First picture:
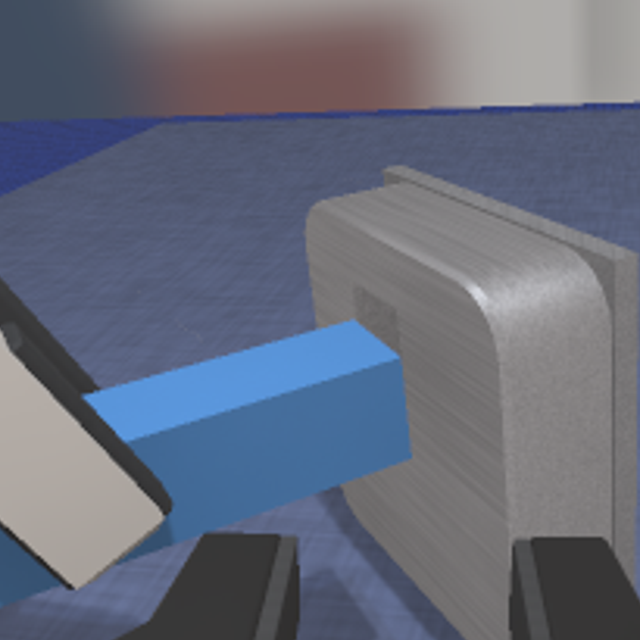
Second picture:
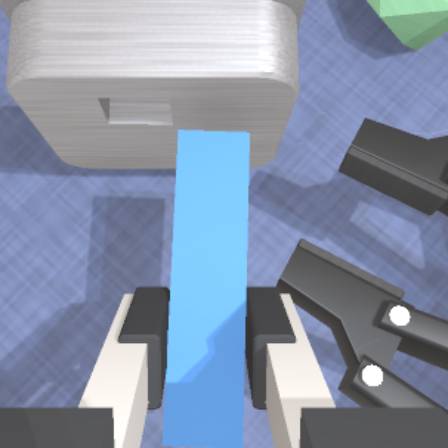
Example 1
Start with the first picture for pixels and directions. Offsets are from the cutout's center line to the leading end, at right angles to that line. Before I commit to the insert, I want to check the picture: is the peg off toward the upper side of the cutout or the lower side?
It's off toward the lower side in the picture.

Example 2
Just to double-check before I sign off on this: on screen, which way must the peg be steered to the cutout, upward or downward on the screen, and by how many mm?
Upward, 7.5 mm

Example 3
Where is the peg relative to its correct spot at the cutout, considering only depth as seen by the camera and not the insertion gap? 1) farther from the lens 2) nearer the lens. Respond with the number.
2

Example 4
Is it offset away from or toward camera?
Toward

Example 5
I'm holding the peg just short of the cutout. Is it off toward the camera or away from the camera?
It's off toward the camera.

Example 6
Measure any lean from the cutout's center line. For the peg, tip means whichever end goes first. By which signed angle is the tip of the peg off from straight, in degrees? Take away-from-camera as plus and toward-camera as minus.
-2°

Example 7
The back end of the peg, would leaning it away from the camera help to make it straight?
No

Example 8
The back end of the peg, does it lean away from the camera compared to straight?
Yes
